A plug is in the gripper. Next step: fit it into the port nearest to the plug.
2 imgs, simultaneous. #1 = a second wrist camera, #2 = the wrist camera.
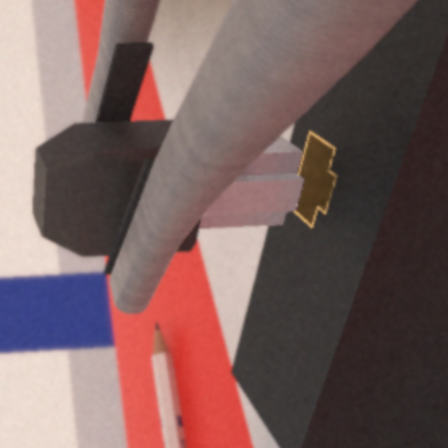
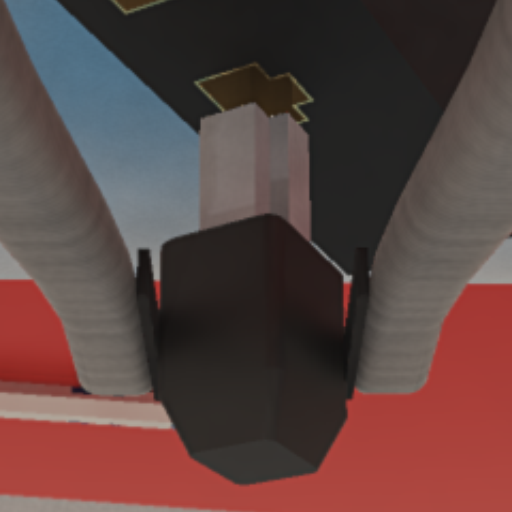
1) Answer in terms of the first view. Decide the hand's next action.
It's lined up and straight, so push it straight in.
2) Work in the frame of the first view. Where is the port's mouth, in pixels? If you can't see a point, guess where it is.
(311, 179)
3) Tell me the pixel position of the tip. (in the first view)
(283, 180)
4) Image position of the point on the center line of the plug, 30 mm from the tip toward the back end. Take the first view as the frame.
(90, 189)
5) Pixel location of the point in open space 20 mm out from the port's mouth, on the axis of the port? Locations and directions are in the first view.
(183, 185)
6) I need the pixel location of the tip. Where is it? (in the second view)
(253, 135)
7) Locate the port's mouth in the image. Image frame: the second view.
(252, 101)
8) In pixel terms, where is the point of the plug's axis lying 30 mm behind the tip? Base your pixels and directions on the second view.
(254, 389)
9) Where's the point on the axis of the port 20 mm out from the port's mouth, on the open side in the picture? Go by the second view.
(253, 263)
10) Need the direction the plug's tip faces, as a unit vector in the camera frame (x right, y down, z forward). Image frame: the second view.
[-0.01, -0.92, 0.38]
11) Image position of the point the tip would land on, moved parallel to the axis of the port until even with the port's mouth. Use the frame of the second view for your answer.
(252, 101)
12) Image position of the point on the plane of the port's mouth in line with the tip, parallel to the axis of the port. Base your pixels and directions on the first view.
(311, 179)
